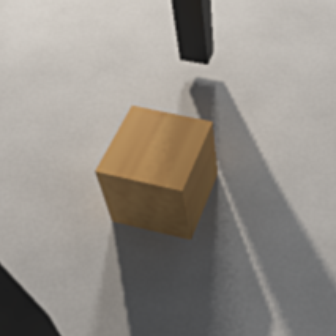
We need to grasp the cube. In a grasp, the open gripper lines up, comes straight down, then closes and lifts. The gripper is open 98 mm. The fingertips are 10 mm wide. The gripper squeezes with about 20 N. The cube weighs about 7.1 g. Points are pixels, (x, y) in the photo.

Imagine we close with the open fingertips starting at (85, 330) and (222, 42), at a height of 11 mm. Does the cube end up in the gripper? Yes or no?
Yes
